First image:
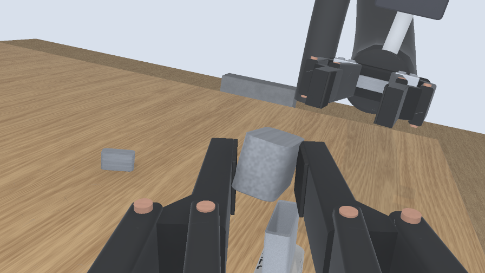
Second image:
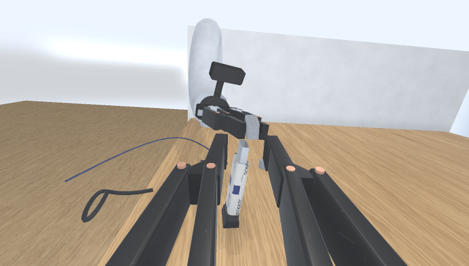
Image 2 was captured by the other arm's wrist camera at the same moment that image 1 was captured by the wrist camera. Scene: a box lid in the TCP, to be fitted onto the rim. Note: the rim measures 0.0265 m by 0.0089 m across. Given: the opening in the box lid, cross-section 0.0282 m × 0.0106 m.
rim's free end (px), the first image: (283, 216)
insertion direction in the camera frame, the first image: [-0.06, 0.95, 0.31]
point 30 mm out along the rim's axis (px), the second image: (248, 120)
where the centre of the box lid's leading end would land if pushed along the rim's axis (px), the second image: (249, 142)
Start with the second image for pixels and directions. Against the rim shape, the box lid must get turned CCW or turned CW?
CCW
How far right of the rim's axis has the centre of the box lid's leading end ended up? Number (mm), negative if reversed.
6
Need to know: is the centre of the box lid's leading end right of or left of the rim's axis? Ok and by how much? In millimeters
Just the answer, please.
right, 6 mm
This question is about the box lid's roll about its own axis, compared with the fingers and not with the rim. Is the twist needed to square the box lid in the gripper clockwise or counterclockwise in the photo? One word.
counterclockwise
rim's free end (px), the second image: (244, 143)
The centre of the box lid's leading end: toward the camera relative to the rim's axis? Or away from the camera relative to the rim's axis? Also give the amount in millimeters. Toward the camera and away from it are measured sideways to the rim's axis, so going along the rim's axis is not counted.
away, 7 mm
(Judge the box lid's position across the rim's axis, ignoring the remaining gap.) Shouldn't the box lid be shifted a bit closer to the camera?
Yes
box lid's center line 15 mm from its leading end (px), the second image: (251, 122)
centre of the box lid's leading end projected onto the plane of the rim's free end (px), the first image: (260, 219)
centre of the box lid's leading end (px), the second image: (251, 133)
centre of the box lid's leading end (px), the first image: (262, 185)
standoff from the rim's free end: 13 mm
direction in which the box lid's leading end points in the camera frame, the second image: [0.00, 0.87, 0.49]
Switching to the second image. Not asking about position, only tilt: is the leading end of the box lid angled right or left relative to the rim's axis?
right
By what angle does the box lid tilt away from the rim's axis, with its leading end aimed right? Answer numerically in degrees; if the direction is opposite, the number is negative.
7
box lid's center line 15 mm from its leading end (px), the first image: (275, 144)
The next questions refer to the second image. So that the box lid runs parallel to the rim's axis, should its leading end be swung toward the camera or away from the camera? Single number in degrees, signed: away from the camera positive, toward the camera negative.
-13
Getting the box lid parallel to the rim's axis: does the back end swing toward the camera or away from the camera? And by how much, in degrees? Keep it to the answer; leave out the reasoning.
away, 13°
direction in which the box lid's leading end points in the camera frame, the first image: [-0.27, 0.95, 0.17]
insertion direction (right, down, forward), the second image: [-0.16, 0.94, 0.30]
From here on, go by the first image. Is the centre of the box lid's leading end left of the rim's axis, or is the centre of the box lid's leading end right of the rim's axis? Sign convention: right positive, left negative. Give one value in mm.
-8
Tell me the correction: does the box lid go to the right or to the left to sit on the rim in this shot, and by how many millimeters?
To the right, 8 millimeters
